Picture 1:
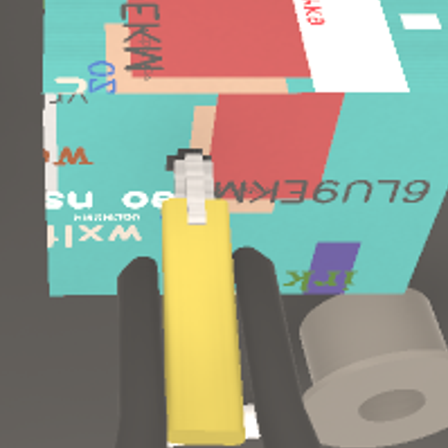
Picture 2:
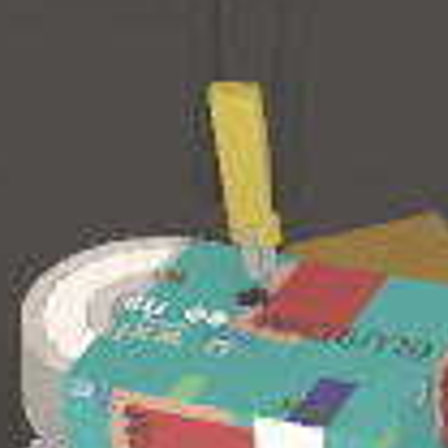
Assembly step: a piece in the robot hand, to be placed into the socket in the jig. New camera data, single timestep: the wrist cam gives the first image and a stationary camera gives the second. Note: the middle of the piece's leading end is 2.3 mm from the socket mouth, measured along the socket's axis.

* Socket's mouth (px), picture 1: (188, 163)
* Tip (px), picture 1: (192, 165)
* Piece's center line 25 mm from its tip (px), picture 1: (204, 409)
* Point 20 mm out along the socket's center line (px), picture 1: (207, 337)
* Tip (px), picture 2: (261, 271)
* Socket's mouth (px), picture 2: (254, 297)
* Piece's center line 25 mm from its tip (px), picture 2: (236, 104)
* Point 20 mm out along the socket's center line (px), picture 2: (243, 161)
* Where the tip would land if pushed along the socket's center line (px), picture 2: (263, 287)
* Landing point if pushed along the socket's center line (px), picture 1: (190, 147)
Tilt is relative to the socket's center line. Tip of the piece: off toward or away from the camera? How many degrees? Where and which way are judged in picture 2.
Away, 2°
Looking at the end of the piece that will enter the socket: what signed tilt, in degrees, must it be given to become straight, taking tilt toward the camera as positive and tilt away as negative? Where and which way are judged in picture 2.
2°
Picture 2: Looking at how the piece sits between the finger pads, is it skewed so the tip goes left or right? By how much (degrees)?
Right, 3°
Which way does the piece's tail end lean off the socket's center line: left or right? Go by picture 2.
Left
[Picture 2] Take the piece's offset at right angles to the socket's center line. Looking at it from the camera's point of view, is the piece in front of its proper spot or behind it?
behind
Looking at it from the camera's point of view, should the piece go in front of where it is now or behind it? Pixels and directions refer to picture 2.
front
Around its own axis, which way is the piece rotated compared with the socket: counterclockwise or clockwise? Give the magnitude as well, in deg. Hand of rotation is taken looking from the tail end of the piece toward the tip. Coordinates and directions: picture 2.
Counterclockwise, 2°
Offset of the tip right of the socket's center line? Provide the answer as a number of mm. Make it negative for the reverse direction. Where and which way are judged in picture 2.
1
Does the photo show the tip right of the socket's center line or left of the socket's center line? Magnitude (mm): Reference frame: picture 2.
Right, 1 mm
